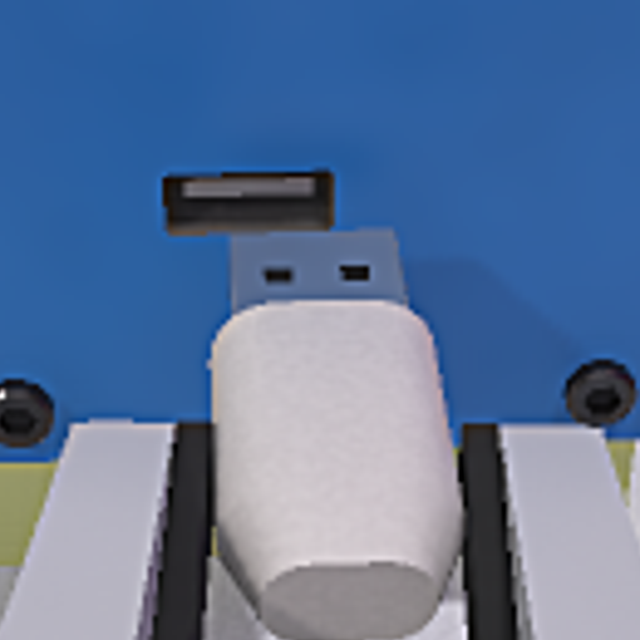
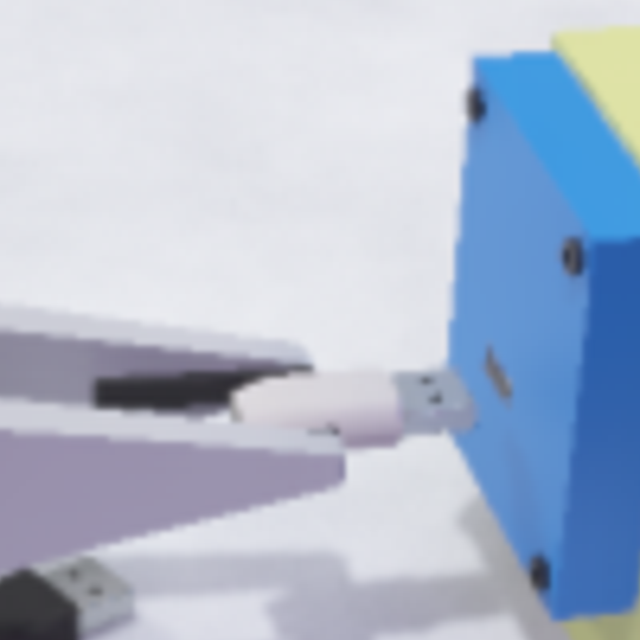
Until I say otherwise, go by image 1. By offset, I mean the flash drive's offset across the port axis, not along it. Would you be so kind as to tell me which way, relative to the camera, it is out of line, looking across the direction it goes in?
Away from the camera
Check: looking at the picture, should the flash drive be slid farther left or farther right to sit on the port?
Farther left
